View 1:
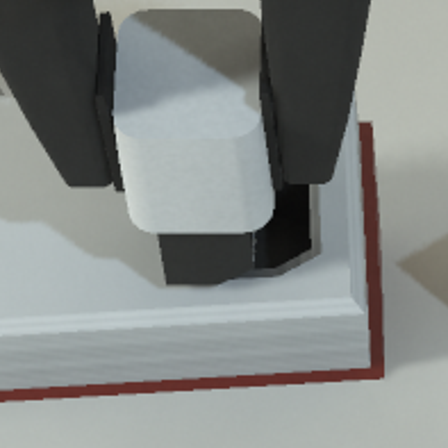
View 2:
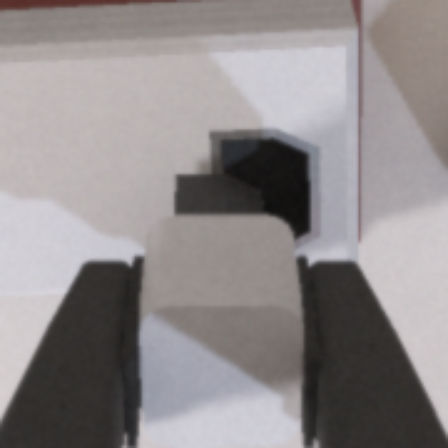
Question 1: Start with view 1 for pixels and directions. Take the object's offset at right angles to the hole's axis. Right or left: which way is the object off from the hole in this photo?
It's off to the left.

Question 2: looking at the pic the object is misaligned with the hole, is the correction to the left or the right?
to the right

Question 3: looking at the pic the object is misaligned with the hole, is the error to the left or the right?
to the left

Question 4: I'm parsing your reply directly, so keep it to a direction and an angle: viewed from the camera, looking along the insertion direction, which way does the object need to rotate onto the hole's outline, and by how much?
counterclockwise 3.0°

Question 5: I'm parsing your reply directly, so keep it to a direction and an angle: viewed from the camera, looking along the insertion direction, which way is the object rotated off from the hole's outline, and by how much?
clockwise 3.0°

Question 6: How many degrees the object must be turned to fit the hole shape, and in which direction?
3.0° counterclockwise

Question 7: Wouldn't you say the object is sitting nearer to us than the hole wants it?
Yes
